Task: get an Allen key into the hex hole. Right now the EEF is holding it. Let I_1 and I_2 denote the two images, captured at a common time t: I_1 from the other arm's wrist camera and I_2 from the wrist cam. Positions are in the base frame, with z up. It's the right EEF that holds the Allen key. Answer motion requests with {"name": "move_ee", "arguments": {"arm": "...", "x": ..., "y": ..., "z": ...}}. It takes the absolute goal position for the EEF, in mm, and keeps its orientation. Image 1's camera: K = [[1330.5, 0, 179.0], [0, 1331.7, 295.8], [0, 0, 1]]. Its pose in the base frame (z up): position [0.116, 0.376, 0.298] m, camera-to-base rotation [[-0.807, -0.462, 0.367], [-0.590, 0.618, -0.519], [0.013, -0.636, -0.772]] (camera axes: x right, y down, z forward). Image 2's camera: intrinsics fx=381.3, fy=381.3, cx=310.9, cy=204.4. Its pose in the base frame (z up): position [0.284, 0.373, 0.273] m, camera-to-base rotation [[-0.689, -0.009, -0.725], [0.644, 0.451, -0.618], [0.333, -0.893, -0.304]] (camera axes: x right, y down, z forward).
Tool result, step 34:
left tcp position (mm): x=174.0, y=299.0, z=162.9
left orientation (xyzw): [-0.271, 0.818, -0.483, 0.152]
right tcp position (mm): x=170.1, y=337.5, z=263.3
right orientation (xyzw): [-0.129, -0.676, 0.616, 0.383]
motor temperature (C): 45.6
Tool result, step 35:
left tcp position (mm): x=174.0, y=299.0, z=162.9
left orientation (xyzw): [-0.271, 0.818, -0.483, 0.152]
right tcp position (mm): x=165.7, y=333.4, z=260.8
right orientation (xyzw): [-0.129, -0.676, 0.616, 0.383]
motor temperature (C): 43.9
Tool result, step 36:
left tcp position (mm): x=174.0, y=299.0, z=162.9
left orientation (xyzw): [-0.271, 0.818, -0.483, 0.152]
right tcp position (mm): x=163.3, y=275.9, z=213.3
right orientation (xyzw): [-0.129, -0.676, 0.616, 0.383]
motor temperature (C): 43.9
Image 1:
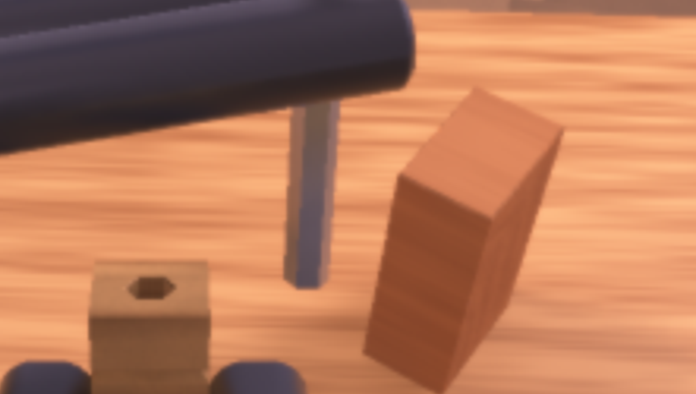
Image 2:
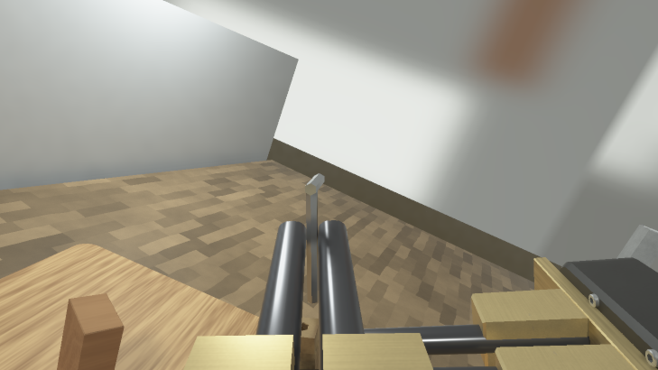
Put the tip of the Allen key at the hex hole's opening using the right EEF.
{"name": "move_ee", "arguments": {"arm": "right", "x": 177.9, "y": 285.7, "z": 211.2}}

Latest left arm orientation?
[-0.271, 0.818, -0.483, 0.152]

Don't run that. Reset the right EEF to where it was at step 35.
{"name": "move_ee", "arguments": {"arm": "right", "x": 165.7, "y": 333.4, "z": 260.8}}
